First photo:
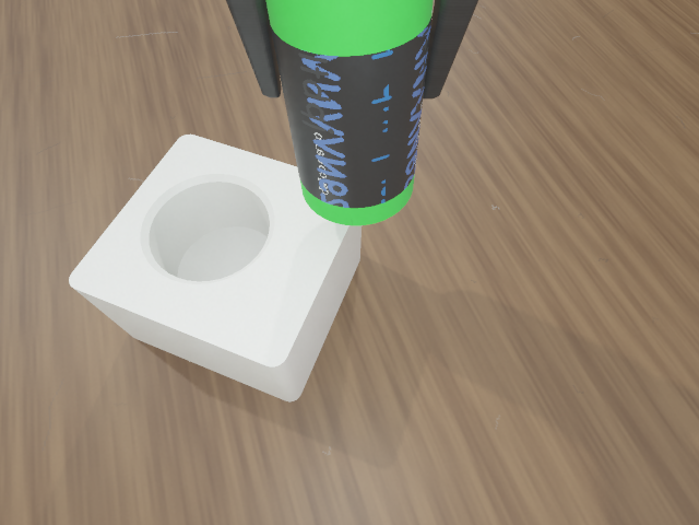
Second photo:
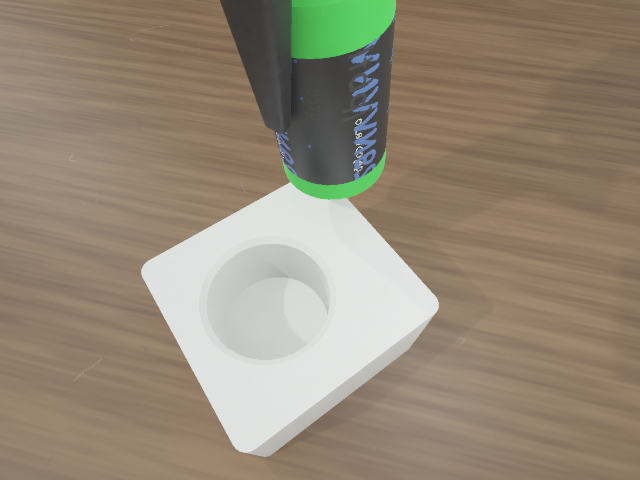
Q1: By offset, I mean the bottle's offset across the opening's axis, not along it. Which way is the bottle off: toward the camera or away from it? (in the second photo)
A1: Away from the camera, 35.3 mm.
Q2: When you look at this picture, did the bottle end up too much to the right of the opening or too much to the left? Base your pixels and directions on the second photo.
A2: right
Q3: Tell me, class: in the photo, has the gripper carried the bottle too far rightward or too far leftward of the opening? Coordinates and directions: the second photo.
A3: It has carried it too far rightward.
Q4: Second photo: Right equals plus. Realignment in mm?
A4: -20.7 mm
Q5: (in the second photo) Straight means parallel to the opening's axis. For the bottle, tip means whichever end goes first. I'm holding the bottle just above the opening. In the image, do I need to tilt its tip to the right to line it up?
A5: No
